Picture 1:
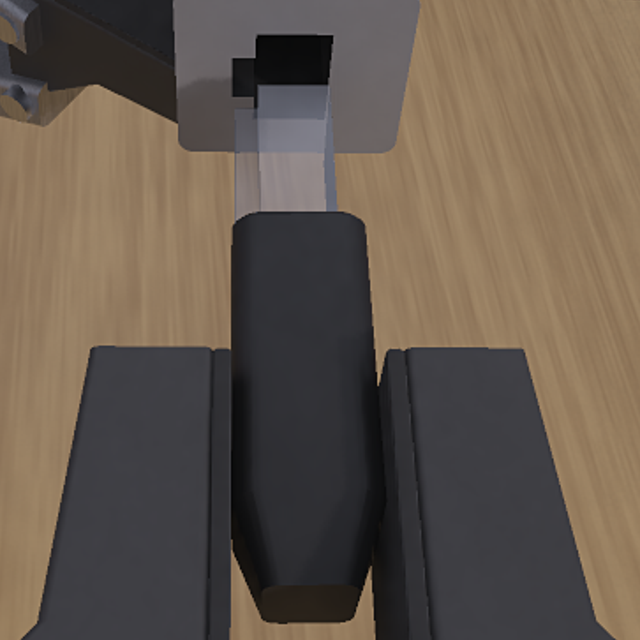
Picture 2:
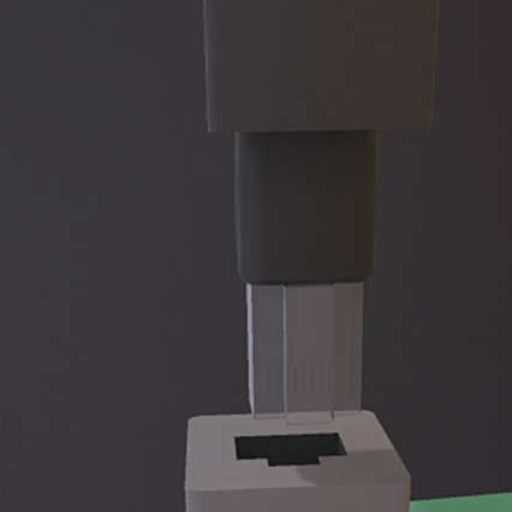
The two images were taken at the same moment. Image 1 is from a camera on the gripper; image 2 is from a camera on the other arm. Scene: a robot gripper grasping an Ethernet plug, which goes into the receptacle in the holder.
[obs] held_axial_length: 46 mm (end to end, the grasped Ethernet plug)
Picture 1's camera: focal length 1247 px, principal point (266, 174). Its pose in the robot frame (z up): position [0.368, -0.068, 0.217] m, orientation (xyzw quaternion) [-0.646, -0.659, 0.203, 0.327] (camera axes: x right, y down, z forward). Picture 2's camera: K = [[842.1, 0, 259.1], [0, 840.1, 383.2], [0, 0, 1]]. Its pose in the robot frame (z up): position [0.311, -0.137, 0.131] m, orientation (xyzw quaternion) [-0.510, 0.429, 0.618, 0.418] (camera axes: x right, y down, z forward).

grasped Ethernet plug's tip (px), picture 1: (292, 123)
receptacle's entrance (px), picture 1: (291, 78)
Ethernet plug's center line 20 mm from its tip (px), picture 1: (298, 301)
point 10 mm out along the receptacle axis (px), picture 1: (294, 159)
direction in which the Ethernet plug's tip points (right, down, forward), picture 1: [-0.01, -0.79, 0.61]
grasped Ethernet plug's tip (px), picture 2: (303, 408)
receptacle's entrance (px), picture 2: (289, 445)
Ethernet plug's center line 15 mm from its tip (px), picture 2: (303, 275)
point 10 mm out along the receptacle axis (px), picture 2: (288, 360)
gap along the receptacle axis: 4 mm
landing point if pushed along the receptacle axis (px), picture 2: (303, 445)
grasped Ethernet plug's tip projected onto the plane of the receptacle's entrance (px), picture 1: (291, 89)
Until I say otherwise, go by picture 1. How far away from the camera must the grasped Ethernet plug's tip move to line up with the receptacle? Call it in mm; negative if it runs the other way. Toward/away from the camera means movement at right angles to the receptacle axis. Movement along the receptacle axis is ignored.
-2
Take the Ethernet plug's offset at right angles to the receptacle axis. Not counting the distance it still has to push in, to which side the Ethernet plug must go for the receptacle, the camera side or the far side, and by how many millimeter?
To the camera side, 2 mm.
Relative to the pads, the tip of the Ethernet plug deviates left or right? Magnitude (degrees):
0°
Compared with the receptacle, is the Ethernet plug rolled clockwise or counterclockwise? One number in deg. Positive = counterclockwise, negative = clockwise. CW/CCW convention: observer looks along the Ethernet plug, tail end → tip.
1
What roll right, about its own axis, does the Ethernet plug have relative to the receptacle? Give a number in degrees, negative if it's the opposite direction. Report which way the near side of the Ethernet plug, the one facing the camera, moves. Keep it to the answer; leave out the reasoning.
-1
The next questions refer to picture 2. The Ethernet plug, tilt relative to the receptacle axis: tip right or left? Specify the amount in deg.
0°
